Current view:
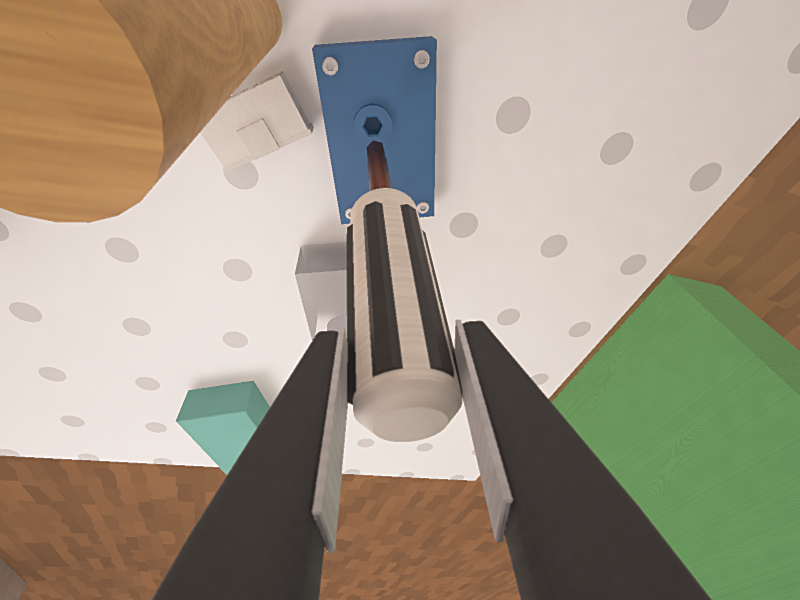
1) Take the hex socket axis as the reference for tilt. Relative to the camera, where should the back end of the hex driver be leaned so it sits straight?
Toward the camera

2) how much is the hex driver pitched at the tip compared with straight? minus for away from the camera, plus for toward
+6°

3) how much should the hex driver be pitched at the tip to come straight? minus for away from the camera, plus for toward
-6°

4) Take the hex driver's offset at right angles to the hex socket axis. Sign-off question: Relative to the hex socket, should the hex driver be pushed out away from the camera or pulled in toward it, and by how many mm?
In toward the camera, 2 mm

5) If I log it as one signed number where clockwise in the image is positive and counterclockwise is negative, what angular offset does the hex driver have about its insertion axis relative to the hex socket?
19°

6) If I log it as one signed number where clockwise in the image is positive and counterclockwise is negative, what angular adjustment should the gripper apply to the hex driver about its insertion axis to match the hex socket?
-19°
